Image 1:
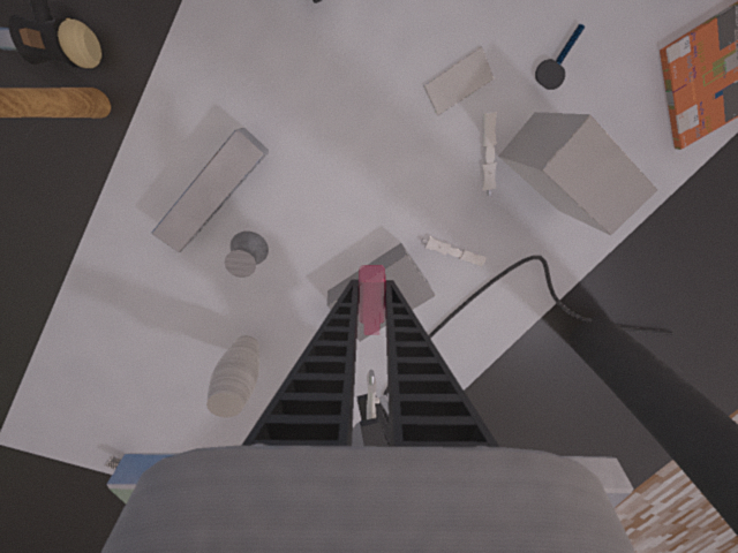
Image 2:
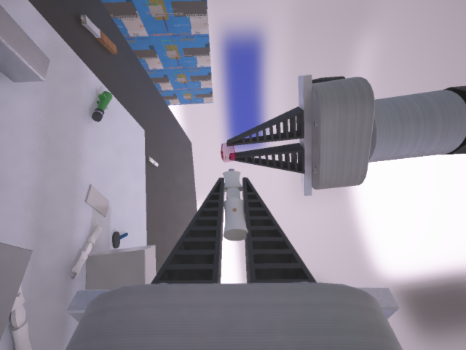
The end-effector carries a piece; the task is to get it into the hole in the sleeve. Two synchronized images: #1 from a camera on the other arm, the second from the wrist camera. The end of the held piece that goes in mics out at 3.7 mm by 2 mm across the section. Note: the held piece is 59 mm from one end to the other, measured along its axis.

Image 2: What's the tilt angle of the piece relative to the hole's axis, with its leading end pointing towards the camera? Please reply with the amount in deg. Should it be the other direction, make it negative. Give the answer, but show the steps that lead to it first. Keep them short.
Leading end at (231, 170)
50 mm back along its center line: (235, 220)
If it were straight, that would be at (232, 221)
The difference has a component of 0.9 px closer to the camera
At about 1.99 px/mm, that's 0.9 / 1.99 = 0.5 mm
Its rear end leans asin(0.5 / 50) = 1° that way, so its leading end points farther from the camera
=> -1

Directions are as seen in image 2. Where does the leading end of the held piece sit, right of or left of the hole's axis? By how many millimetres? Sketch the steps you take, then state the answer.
Leading end at (231, 170), hole at (228, 158)
Gap along the axis ≈ 21.0 mm
Pushed straight in, it lands at (231, 157)
Its miss has a component of 3.2 px right
Scale that way ≈ 1.4 px/mm
Offset = 3.2 / 1.4 = 2.3 mm
=> 2.3 mm right

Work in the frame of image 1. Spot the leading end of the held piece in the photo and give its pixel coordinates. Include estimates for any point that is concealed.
(371, 372)

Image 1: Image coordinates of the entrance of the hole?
(371, 328)

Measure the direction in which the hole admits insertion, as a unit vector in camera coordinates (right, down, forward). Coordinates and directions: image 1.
[0.01, -0.85, -0.53]

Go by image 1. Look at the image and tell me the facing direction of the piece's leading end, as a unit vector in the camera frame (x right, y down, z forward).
[0.01, -0.86, -0.51]

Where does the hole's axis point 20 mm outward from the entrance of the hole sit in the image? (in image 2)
(227, 169)

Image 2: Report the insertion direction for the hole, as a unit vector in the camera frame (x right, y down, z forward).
[-0.02, -0.42, 0.91]

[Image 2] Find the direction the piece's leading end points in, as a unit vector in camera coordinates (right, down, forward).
[-0.04, -0.41, 0.91]

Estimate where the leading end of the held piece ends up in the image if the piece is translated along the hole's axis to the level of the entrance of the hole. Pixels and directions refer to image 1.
(372, 332)

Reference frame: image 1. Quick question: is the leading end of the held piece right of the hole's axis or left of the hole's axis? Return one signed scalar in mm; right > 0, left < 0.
+0.2

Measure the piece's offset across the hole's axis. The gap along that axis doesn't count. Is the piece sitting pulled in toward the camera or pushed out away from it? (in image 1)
Pulled in toward the camera, 2.3 mm.

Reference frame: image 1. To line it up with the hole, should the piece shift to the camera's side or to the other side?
the other side
